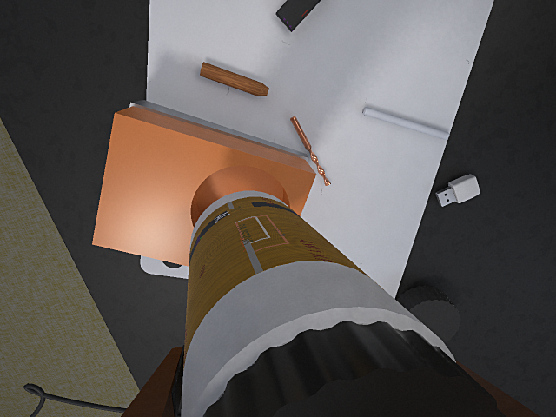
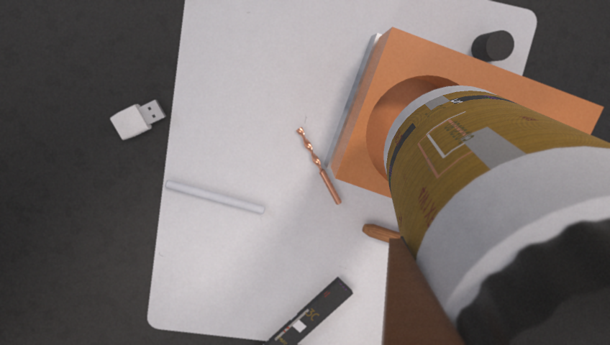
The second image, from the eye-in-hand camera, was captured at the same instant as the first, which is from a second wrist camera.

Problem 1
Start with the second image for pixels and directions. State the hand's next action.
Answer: Swing the held container's tail end 10 degrees toward the top of the picture and 3 degrees further from the camera, pivoting on its leading end. Shift the held container 4 mm toward the top of the picture. Then guide it straight in.

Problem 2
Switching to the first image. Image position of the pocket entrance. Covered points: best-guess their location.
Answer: (241, 213)

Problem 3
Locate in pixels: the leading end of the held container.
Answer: (247, 245)

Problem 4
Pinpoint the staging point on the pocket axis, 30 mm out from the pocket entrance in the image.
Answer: (242, 234)

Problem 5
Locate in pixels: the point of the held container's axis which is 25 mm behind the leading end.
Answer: (255, 263)

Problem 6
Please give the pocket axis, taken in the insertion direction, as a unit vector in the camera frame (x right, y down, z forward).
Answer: [-0.10, -0.37, 0.92]

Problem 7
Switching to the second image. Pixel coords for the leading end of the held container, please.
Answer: (451, 152)

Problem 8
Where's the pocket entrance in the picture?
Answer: (424, 135)

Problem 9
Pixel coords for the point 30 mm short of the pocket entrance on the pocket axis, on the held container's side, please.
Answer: (442, 141)

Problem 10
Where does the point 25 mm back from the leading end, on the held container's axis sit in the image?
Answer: (466, 171)

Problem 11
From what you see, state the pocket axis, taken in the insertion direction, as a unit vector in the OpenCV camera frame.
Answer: [0.00, -0.18, 0.98]

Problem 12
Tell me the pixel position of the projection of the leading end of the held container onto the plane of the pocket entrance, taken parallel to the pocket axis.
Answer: (419, 140)

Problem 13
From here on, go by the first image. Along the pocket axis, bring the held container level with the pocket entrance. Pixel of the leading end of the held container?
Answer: (245, 209)

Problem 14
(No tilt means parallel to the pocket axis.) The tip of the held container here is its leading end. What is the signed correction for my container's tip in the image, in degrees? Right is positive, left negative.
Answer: 7°

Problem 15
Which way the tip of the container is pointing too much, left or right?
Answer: It points too much to the left.
